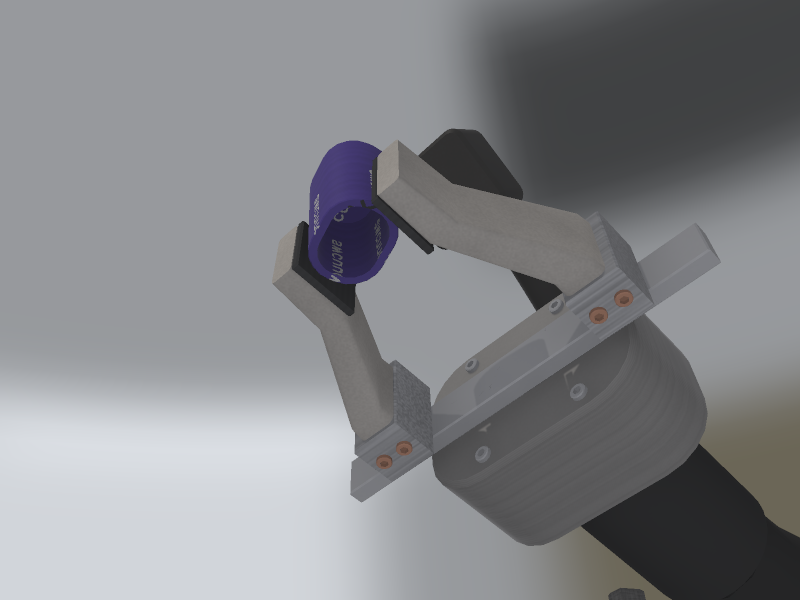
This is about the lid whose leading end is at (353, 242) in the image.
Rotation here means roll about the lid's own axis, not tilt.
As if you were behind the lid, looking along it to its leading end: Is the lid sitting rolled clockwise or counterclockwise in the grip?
Clockwise

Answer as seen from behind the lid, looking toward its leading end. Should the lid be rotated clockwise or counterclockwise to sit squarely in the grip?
Counterclockwise

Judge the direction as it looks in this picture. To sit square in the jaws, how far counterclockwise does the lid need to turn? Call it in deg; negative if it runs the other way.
-20

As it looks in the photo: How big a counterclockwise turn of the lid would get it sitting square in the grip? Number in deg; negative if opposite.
-20

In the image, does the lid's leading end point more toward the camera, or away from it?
Toward
